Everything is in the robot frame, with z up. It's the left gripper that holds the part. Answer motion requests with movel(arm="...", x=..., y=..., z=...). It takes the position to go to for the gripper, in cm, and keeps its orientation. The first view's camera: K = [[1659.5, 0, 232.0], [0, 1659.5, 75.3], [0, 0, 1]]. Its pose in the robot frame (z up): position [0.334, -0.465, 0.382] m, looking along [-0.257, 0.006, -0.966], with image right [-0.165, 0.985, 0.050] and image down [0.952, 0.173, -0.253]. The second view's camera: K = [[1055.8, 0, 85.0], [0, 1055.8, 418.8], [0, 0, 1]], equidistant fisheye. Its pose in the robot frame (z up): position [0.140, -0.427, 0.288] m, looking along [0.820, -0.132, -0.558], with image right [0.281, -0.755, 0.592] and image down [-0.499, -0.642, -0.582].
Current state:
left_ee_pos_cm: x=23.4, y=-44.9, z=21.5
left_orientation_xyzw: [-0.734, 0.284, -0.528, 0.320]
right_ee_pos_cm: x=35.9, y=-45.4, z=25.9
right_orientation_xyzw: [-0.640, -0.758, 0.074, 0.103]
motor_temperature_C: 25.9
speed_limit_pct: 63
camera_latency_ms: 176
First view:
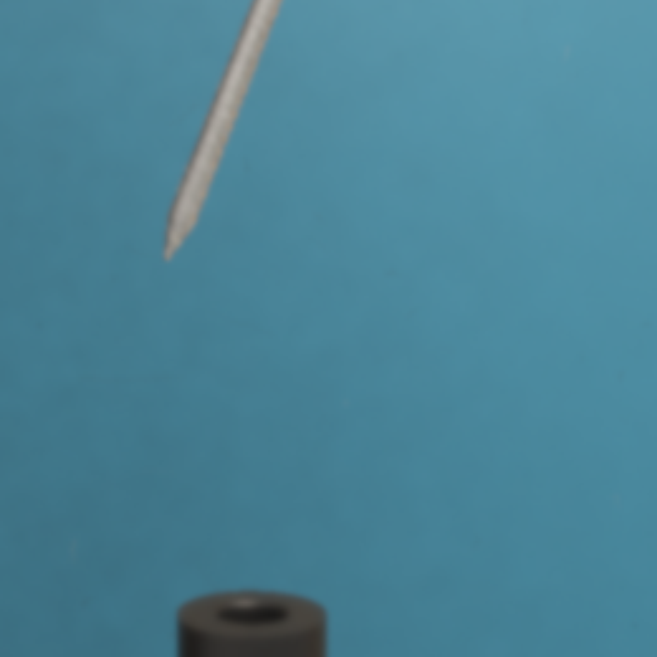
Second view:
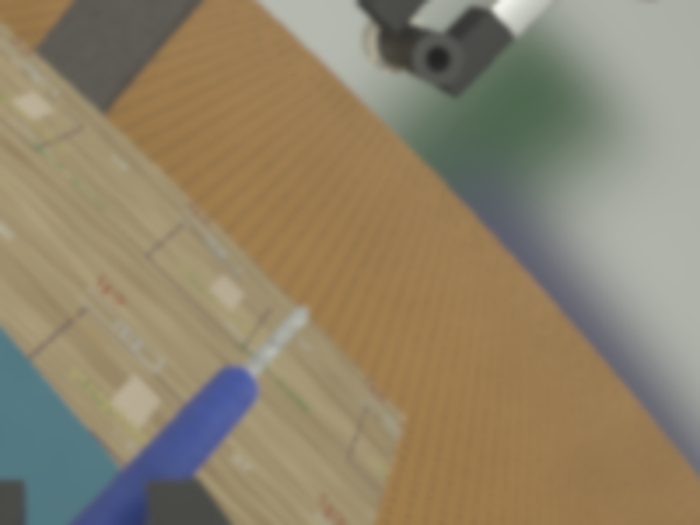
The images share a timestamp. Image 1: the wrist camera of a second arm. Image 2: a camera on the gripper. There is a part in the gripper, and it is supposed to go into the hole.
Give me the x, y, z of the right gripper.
x=35.9, y=-45.4, z=25.9

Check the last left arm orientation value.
[-0.734, 0.284, -0.528, 0.320]

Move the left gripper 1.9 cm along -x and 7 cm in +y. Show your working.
Now at x=23.4, y=-44.9, z=21.5
Move by x=-1.9, y=7.0, z=0.0
x: 23.4 - 1.9 = 21.5
y: -44.9 + 7.0 = -37.9
z: 21.5 + 0.0 = 21.5
Answer: movel(arm="left", x=21.5, y=-37.9, z=21.5)
